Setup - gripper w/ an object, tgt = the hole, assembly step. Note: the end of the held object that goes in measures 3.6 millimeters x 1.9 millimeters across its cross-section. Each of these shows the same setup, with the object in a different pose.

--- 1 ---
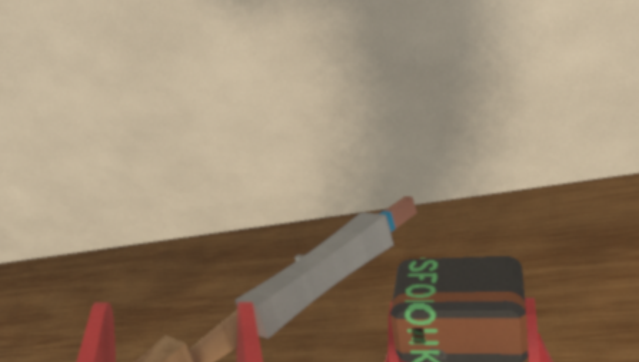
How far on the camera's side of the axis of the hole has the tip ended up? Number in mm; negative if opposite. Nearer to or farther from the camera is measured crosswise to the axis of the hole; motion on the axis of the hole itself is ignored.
32.4
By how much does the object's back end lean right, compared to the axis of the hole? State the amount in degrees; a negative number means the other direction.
-32
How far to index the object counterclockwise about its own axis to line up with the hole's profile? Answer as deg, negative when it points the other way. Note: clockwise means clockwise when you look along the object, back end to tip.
-8
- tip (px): [410, 204]
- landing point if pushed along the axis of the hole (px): [411, 199]
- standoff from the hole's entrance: 1.8 mm

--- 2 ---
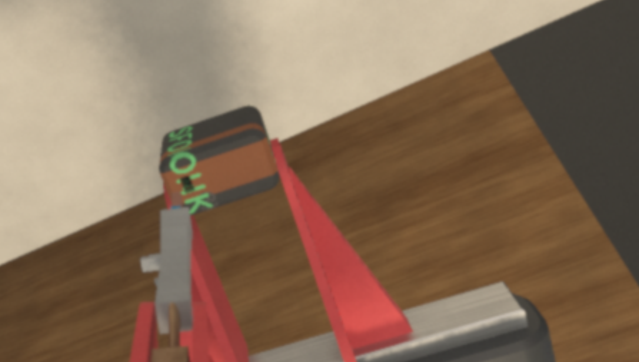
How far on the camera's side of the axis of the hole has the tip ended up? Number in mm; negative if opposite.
4.1
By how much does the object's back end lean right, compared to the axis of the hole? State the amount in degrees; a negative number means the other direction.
1
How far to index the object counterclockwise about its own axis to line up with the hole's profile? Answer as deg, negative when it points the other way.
13
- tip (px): [177, 199]
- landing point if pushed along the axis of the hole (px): [178, 168]
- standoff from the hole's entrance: 17.2 mm

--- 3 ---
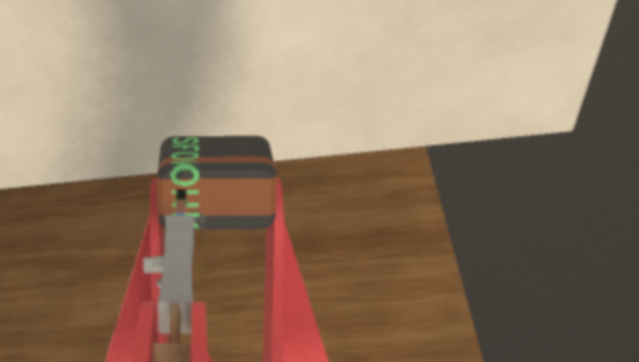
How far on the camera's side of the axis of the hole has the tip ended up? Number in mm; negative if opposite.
0.0
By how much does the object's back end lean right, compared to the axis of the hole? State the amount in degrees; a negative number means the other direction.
0
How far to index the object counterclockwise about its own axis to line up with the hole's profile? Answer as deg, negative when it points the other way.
0
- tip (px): [180, 207]
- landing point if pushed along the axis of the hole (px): [181, 197]
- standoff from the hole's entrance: 5.0 mm

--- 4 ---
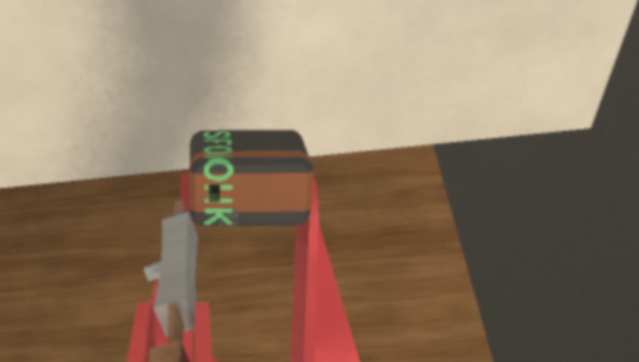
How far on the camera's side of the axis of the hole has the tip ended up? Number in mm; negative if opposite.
-3.0
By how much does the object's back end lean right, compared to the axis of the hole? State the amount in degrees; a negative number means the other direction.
0
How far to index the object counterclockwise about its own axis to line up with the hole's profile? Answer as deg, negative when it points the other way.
-18
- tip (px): [181, 207]
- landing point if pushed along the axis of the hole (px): [181, 206]
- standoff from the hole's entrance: 0.8 mm

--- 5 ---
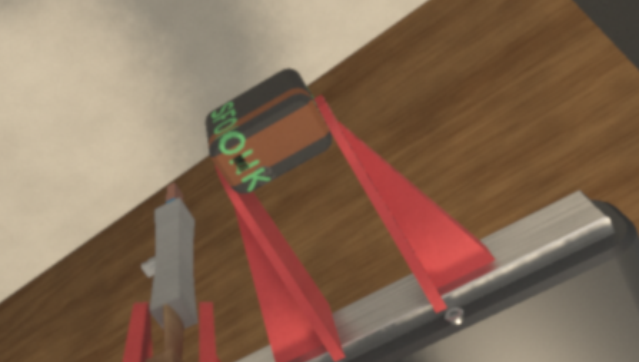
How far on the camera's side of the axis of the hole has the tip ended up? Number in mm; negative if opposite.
3.3
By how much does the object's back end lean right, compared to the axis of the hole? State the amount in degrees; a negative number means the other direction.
-1
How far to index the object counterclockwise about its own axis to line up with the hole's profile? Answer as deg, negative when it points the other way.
2
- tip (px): [175, 190]
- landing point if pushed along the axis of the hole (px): [173, 158]
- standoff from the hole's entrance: 15.7 mm

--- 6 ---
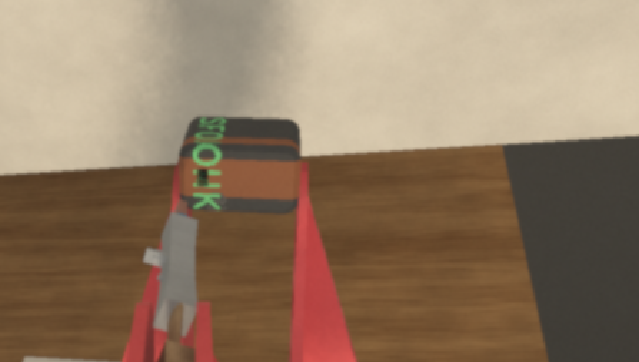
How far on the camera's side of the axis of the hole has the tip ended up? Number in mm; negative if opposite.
-5.5
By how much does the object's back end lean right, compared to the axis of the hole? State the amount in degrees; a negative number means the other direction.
6
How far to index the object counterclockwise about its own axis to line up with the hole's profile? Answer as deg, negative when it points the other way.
21
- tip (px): [180, 207]
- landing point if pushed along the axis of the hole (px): [183, 196]
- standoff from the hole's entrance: 5.8 mm

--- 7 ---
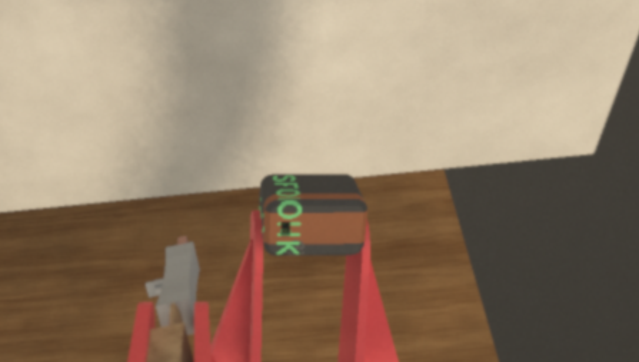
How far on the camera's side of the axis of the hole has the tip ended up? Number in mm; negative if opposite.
13.8
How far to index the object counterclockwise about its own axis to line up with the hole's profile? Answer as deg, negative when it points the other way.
-12
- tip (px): [184, 244]
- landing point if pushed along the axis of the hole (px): [186, 190]
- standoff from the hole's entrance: 29.1 mm

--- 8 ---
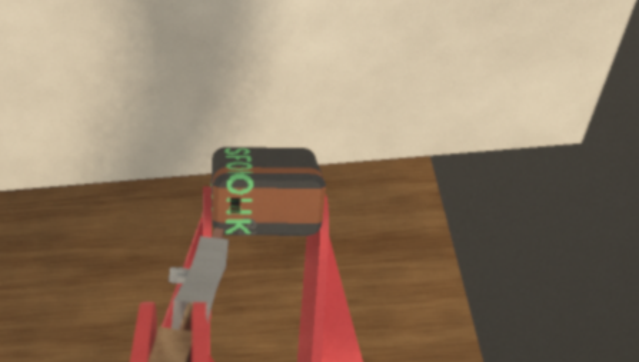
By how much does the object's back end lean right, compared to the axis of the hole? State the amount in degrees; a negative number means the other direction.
-7
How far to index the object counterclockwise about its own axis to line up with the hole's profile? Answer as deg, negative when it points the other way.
4
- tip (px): [218, 236]
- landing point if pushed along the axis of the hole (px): [216, 205]
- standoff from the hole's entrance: 15.5 mm
